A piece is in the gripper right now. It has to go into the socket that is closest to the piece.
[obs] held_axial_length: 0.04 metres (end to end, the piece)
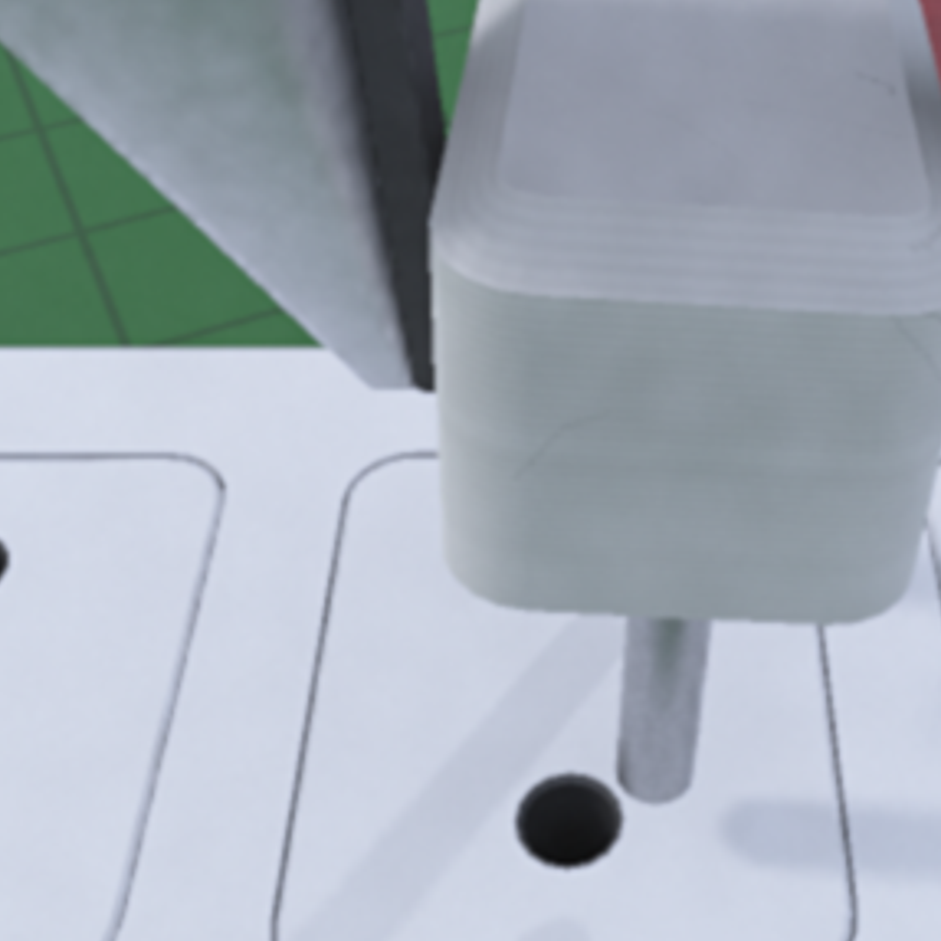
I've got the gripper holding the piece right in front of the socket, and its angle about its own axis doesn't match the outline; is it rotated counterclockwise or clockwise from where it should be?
It's rotated 2° clockwise from where it should be.

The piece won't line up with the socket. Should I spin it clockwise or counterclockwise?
Spin it 2° counterclockwise.

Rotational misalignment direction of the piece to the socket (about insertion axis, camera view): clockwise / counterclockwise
clockwise

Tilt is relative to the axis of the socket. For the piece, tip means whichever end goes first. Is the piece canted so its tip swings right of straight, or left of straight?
Left

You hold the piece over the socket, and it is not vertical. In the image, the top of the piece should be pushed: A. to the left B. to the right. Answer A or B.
A

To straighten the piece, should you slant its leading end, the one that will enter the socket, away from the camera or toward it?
away

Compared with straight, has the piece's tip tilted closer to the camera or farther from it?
Closer to the camera.

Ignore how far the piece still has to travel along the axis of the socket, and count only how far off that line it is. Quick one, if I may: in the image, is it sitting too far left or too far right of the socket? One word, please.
right

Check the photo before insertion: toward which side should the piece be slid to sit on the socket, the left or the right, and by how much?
The left, 5 mm

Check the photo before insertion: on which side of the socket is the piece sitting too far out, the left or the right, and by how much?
The right, 5 mm
